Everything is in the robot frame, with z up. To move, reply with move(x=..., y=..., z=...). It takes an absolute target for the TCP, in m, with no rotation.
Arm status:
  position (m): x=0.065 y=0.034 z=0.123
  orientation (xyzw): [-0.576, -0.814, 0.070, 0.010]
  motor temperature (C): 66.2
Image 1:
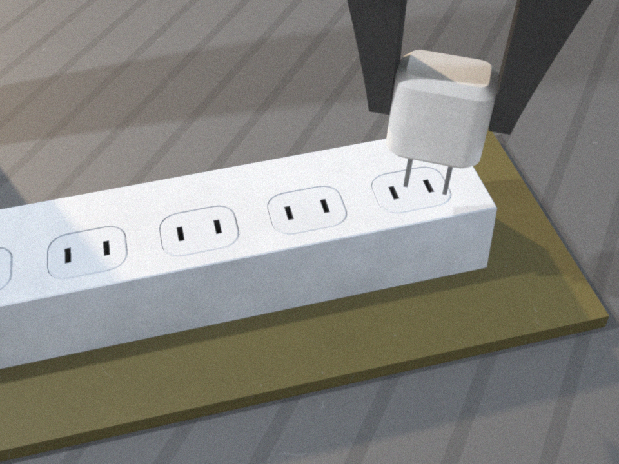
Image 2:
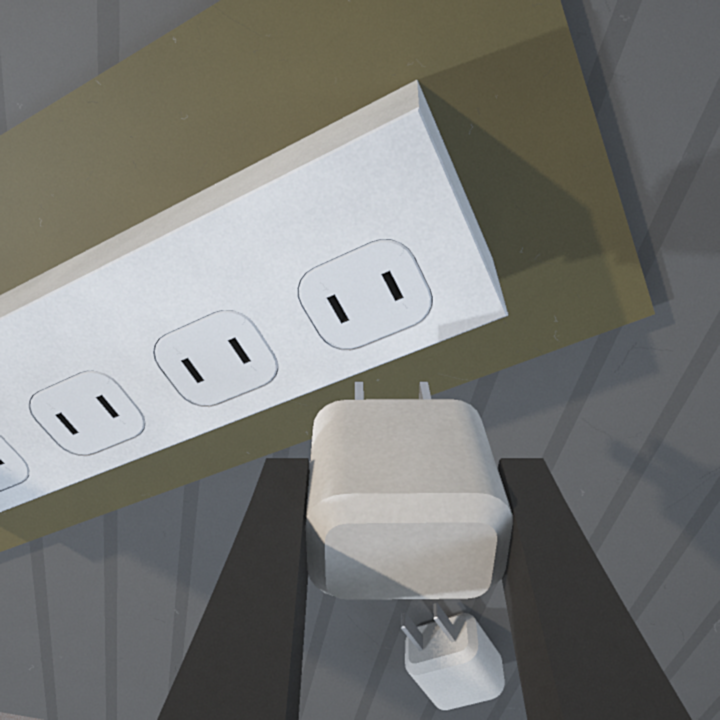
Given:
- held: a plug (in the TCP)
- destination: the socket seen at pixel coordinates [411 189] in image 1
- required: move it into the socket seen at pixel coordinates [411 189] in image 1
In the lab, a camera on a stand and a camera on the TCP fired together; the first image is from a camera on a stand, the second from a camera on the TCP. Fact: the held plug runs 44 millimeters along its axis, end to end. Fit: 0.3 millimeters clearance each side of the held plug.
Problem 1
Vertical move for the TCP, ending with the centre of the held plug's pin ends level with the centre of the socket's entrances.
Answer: move(x=0.065, y=0.034, z=0.108)
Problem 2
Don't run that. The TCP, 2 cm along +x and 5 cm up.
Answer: move(x=0.085, y=0.034, z=0.173)
